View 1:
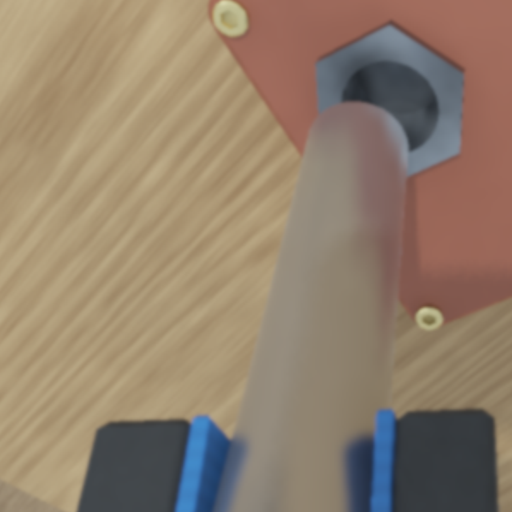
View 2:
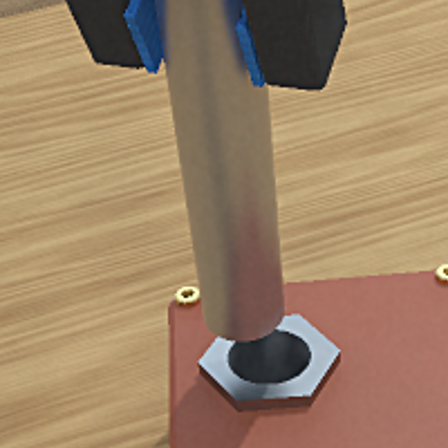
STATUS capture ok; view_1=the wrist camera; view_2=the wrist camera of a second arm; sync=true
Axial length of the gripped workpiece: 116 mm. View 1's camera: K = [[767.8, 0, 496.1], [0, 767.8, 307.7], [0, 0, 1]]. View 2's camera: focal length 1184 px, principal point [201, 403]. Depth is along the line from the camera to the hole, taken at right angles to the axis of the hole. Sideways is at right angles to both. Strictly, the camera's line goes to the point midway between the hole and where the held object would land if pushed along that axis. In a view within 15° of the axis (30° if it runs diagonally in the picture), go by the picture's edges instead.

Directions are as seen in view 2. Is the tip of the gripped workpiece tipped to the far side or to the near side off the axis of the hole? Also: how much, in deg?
8° to the far side

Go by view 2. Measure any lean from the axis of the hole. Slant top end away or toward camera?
away

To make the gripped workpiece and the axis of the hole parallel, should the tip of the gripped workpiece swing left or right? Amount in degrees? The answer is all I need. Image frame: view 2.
1° left
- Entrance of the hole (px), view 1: [390, 109]
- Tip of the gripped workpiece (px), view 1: [358, 146]
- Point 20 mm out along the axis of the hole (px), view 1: [379, 149]
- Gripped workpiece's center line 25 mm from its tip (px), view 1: [346, 224]
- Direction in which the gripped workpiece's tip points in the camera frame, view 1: [-0.05, -0.69, 0.73]
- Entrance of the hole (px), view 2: [269, 356]
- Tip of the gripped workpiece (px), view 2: [243, 311]
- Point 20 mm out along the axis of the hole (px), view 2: [265, 291]
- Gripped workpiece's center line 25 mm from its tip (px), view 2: [234, 232]
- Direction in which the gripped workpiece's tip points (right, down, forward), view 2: [0.11, 0.63, 0.77]
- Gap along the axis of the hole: 14.4 mm
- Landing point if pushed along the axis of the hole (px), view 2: [247, 357]
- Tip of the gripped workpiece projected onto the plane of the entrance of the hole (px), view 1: [367, 118]
